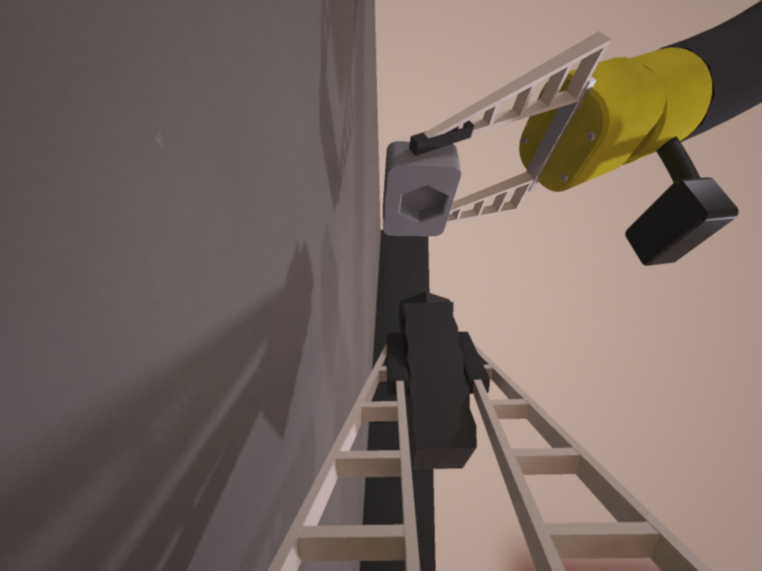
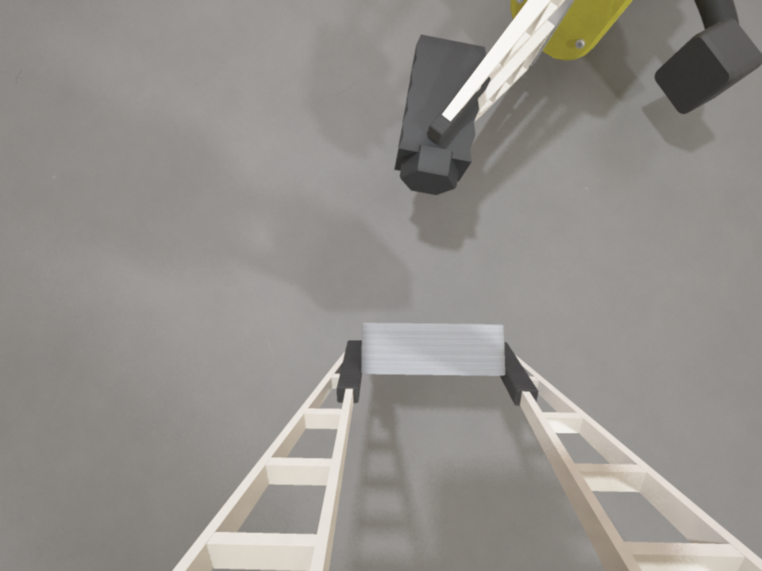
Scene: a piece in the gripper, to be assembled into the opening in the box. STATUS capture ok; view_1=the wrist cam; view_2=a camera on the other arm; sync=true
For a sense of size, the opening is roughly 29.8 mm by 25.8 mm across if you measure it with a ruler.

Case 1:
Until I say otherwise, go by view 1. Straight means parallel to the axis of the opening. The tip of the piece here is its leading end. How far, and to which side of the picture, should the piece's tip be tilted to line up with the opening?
2° to the right
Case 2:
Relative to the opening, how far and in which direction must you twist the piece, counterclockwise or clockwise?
Twist it 4° clockwise.
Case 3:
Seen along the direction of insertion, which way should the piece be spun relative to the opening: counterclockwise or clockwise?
It should be spun clockwise.
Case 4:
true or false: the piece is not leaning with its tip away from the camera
false
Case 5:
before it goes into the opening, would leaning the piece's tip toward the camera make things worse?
no
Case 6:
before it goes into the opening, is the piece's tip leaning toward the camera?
no
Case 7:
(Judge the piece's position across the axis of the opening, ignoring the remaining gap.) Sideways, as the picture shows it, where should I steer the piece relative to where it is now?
Further right
